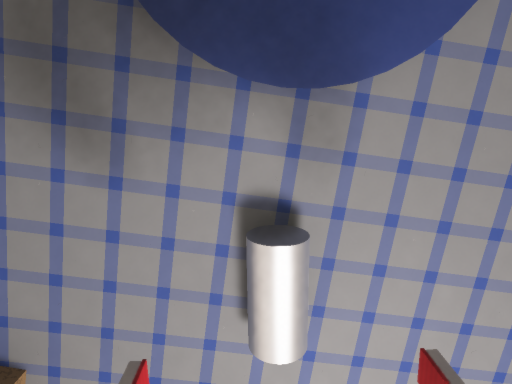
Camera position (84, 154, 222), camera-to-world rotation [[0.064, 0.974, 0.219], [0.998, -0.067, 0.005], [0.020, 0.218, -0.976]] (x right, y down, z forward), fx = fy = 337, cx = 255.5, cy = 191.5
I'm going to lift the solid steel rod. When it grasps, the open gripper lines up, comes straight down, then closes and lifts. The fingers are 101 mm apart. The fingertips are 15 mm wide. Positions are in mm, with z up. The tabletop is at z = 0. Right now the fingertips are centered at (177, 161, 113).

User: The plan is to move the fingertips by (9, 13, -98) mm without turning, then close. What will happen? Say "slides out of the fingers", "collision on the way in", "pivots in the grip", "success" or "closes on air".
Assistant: success

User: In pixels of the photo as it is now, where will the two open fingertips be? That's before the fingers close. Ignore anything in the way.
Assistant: (212, 275) and (364, 269)

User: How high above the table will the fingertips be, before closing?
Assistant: 15 mm
